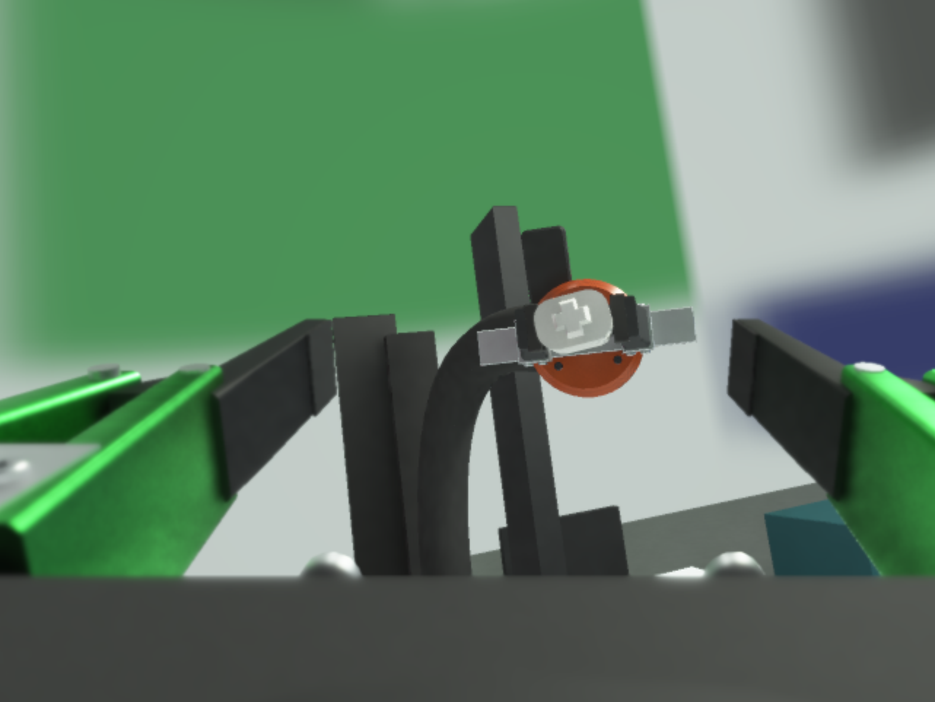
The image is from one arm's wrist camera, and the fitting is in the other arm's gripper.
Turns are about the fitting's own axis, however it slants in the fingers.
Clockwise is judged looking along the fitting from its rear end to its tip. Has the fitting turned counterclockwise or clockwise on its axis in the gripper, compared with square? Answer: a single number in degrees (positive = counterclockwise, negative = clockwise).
-7

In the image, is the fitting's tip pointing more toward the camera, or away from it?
toward
